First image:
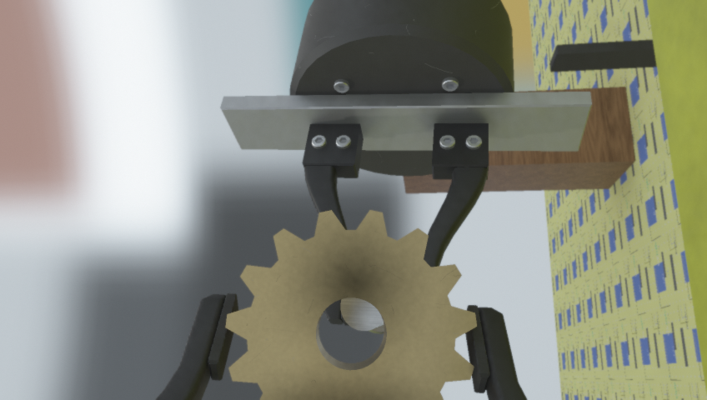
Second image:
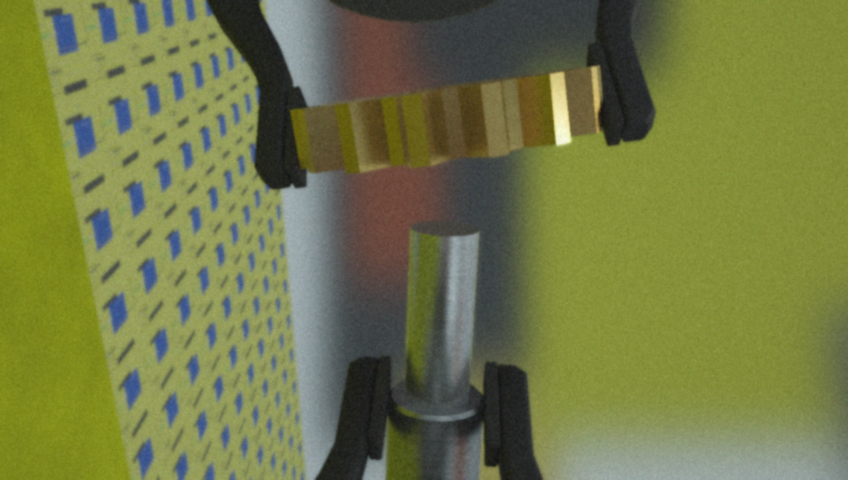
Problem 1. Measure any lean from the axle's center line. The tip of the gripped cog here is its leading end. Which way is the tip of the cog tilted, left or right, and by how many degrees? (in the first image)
Left, 10 degrees

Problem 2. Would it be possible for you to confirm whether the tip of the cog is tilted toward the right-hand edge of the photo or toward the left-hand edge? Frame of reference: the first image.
It is tilted toward the left-hand edge.

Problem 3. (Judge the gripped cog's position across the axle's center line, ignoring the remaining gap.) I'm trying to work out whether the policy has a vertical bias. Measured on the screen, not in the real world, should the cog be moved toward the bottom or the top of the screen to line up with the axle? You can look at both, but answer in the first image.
Top

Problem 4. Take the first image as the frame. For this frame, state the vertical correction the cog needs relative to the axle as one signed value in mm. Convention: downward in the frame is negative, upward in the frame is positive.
+4.3 mm

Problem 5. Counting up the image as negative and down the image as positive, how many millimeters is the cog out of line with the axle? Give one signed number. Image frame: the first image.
+4.3 mm
